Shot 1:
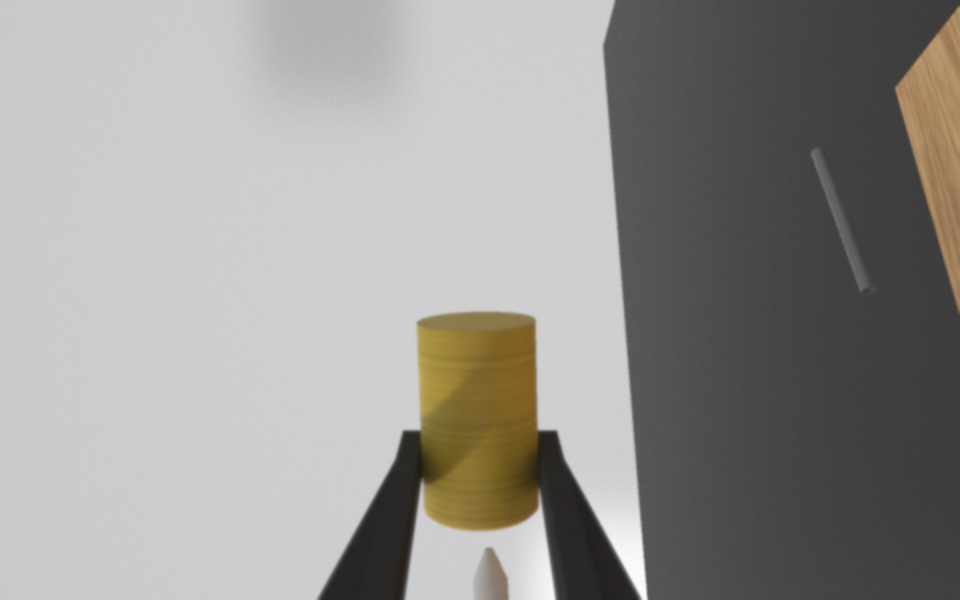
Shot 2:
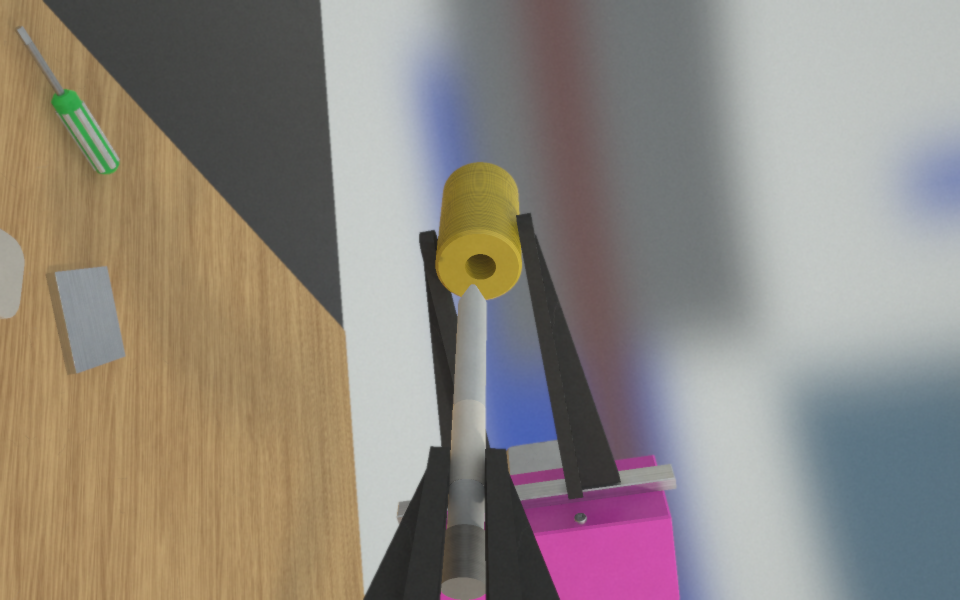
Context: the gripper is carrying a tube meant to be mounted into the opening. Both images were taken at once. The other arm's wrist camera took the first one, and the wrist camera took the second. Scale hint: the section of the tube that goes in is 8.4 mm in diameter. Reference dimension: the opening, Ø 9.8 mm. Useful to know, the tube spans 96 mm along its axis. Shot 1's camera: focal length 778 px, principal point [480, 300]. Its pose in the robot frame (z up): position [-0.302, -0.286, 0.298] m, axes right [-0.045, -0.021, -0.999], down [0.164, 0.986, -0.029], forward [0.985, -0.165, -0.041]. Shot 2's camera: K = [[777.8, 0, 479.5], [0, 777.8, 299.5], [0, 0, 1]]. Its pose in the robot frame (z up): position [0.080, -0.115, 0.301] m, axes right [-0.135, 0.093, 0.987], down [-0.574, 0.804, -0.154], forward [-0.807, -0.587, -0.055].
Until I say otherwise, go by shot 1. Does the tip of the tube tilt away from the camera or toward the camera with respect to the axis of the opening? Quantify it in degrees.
6 degrees away
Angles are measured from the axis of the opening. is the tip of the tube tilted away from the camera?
yes
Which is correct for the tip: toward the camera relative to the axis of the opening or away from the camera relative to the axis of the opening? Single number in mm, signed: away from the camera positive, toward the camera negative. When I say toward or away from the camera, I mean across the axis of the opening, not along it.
+0.3
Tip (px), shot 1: [489, 548]
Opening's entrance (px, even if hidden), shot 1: [478, 508]
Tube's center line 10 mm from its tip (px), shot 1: [491, 589]
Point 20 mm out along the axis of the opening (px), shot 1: [481, 587]
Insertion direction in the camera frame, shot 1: [-0.03, -0.99, -0.14]
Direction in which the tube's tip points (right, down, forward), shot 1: [-0.05, -1.00, -0.04]
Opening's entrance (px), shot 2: [480, 266]
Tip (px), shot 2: [472, 286]
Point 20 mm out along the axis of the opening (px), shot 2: [479, 305]
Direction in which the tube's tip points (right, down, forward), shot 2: [0.01, -0.68, 0.73]
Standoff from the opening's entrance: 10.5 mm
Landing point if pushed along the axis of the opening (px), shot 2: [473, 267]
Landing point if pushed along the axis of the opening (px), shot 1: [487, 507]
